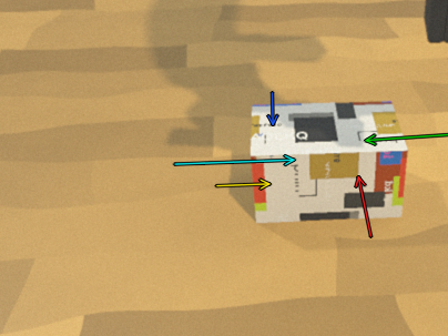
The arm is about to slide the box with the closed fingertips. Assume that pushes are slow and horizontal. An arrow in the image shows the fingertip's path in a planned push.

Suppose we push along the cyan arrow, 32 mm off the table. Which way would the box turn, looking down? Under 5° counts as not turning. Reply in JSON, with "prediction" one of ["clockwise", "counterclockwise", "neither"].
{"prediction": "counterclockwise"}
